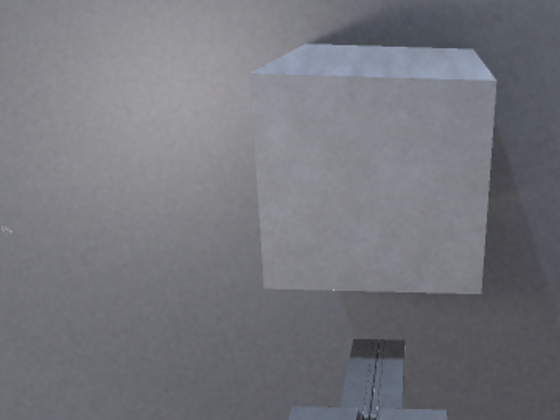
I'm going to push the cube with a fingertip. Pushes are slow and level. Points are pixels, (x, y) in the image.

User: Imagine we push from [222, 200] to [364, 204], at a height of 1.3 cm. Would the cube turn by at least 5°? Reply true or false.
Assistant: true
